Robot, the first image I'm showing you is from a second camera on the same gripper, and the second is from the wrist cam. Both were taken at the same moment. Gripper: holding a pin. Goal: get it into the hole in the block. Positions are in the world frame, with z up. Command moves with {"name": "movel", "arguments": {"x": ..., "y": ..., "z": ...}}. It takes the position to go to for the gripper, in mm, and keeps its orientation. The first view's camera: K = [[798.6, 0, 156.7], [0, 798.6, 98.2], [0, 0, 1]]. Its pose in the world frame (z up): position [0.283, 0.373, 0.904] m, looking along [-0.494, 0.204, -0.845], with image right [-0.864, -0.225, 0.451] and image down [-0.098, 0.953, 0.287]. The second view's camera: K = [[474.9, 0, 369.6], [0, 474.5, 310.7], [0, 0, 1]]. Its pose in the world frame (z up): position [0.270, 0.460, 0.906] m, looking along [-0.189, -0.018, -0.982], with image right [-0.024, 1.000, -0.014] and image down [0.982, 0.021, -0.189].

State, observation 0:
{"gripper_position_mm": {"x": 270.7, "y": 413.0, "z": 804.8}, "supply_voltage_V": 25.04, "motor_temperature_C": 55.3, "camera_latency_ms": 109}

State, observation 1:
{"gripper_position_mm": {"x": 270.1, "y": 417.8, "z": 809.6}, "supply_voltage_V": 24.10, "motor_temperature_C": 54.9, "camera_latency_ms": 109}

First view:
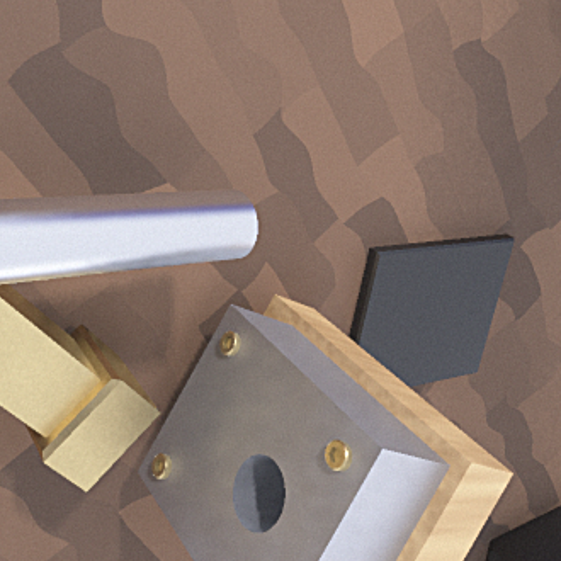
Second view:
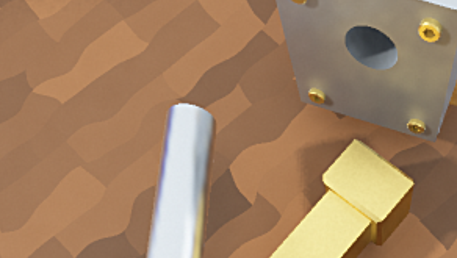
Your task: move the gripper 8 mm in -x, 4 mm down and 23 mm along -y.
{"name": "movel", "arguments": {"x": 262.1, "y": 394.8, "z": 805.6}}
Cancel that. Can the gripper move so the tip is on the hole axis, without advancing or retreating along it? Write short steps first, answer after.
Now at {"x": 270.1, "y": 417.8, "z": 809.6}
Move by {"x": 11.4, "y": 35.7, "z": 13.2}
x: 270.1 + 11.4 = 281.5
y: 417.8 + 35.7 = 453.5
z: 809.6 + 13.2 = 822.8
So: {"name": "movel", "arguments": {"x": 281.5, "y": 453.5, "z": 822.8}}
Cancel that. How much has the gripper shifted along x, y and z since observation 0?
{"x": -0.6, "y": 4.8, "z": 4.8}
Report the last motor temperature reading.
54.9 C
